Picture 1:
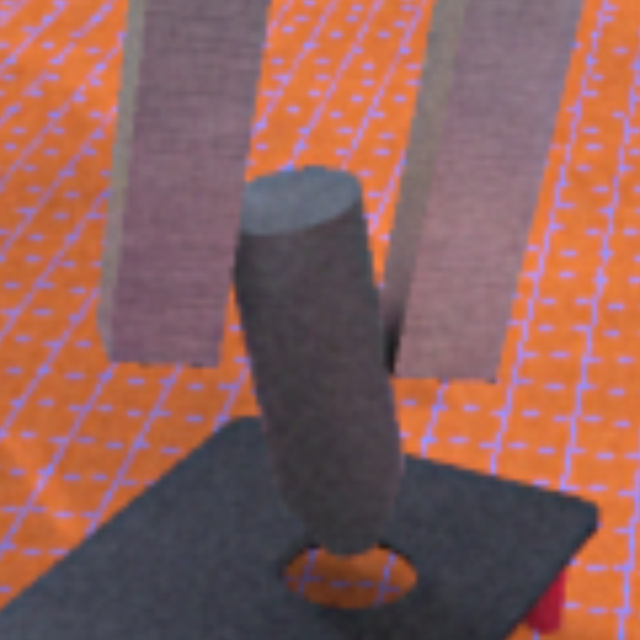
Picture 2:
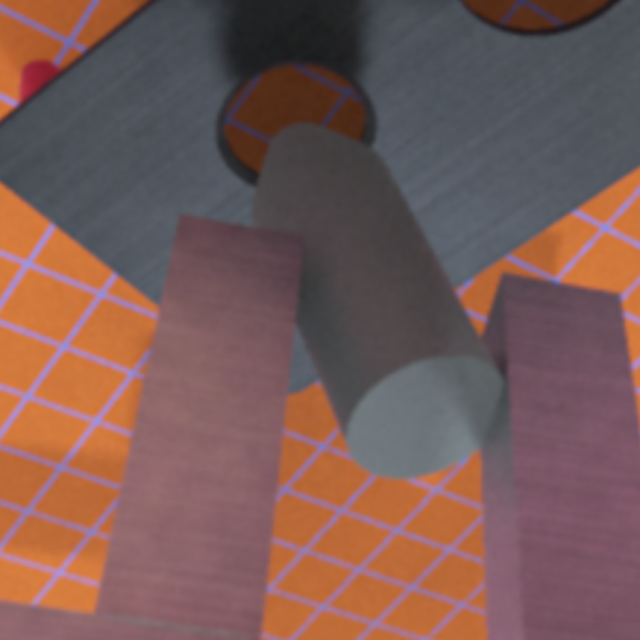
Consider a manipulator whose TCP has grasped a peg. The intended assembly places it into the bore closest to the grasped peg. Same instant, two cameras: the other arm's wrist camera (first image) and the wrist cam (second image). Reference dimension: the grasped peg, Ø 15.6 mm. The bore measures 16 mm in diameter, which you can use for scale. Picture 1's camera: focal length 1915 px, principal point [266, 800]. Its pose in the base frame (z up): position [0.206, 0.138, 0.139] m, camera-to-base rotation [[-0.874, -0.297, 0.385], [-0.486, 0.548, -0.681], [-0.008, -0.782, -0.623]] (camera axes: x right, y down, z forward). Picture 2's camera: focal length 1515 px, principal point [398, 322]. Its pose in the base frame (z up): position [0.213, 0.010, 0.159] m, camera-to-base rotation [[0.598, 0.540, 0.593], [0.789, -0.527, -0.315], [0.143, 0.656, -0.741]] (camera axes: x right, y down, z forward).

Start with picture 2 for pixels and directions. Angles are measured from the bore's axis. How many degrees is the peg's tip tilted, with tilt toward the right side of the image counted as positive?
-10°

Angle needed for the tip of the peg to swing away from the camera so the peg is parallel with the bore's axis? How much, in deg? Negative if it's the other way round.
2

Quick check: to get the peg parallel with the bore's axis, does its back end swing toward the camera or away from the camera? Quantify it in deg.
2° toward
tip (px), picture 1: [351, 539]
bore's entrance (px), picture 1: [350, 566]
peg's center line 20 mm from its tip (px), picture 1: [324, 393]
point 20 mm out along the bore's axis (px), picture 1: [353, 416]
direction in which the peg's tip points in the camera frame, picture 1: [0.18, 0.74, 0.65]
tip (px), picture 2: [298, 149]
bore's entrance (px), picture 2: [296, 130]
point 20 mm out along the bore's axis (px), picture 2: [314, 239]
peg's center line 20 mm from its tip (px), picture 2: [352, 260]
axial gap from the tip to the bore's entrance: 0.37 cm
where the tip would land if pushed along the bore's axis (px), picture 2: [295, 130]
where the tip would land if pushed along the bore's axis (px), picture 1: [351, 566]
